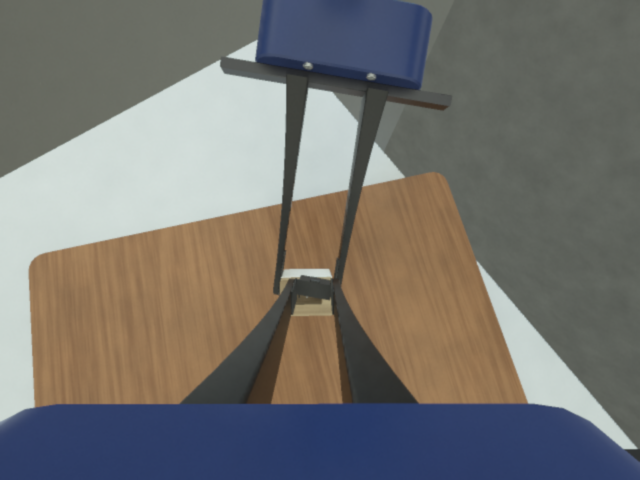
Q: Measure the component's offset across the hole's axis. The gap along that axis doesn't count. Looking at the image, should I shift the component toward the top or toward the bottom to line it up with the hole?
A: Shift it toward the bottom of the image.
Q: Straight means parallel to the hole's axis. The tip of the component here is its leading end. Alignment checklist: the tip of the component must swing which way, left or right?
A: left
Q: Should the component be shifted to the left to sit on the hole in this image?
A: Yes
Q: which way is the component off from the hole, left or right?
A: right
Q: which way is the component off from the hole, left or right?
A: right
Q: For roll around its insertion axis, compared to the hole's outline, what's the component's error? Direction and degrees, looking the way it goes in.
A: Clockwise 11°
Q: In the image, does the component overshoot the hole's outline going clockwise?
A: Yes.
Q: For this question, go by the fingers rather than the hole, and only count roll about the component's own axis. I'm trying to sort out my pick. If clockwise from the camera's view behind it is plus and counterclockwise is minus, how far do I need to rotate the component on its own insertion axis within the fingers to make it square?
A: -11°
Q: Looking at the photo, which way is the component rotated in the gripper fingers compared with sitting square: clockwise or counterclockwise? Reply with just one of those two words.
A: clockwise
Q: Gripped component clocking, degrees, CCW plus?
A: -11°
